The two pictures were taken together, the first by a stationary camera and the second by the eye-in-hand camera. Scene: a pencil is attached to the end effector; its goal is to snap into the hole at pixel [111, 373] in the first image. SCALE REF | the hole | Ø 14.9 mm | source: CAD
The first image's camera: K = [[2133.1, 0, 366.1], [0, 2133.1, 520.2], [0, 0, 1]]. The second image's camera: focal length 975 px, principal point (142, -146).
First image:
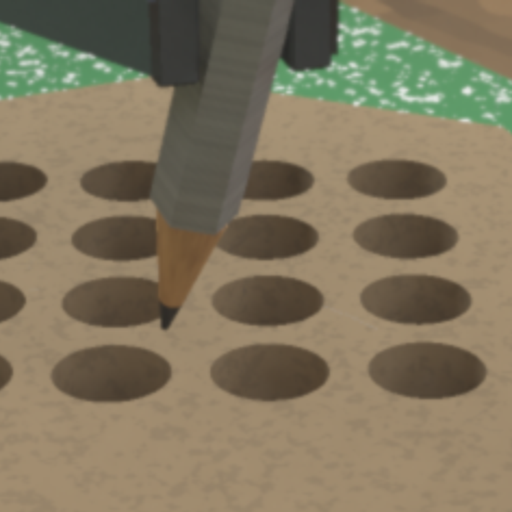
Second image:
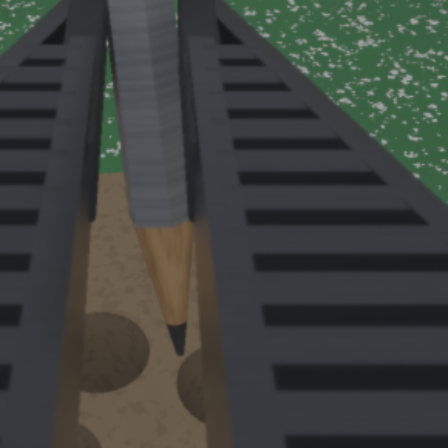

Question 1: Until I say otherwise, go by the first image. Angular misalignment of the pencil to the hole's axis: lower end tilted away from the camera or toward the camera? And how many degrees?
Away, 17°
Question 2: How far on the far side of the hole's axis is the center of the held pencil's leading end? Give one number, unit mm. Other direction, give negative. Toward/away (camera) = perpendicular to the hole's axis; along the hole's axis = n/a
1.5
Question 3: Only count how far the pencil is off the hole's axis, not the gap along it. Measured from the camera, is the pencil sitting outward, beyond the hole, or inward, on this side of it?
Outward
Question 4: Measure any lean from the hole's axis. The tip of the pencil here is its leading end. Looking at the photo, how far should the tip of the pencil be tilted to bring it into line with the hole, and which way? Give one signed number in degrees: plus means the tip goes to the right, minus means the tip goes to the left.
11°
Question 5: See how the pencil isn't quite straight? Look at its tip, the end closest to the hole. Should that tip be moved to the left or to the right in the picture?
Right
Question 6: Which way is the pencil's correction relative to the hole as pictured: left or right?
Left
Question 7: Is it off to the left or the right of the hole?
right
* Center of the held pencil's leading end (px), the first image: (164, 327)
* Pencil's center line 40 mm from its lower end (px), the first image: (228, 65)
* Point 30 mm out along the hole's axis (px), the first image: (99, 145)
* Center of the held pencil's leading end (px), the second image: (180, 354)
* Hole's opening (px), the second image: (228, 384)
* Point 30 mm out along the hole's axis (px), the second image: (235, 209)
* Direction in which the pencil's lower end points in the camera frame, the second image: [0.12, 0.99, 0.00]
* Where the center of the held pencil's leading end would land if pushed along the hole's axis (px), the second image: (180, 383)
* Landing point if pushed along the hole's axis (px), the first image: (166, 365)
